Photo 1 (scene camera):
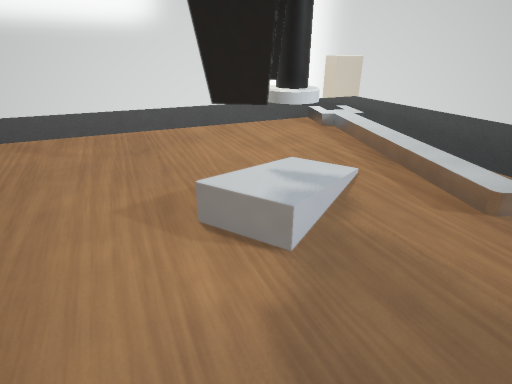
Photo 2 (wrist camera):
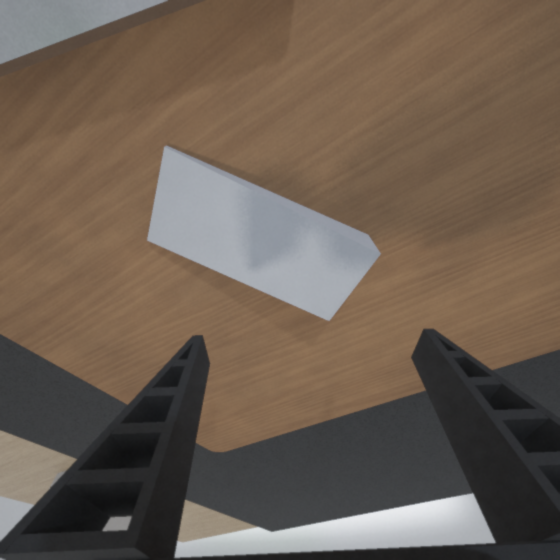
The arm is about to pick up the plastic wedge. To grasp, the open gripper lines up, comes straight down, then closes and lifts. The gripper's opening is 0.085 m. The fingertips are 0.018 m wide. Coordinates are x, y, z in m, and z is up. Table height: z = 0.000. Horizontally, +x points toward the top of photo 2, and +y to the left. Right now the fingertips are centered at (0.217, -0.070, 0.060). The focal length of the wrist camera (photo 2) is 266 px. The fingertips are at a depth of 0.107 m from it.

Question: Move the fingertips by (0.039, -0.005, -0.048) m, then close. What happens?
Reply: It slips out as the fingers close.

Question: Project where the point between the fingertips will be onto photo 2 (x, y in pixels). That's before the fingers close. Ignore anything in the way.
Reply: (315, 209)

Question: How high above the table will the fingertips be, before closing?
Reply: 0.012 m

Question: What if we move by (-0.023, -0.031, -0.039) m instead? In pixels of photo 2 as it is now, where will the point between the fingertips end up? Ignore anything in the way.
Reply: (354, 319)

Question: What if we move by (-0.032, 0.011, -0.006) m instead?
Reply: (284, 381)

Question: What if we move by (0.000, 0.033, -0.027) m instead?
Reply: (237, 304)

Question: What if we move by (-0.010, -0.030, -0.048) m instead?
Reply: (352, 290)

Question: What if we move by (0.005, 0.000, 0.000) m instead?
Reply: (313, 337)

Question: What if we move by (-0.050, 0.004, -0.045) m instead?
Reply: (291, 343)

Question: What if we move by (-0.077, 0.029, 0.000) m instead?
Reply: (252, 437)
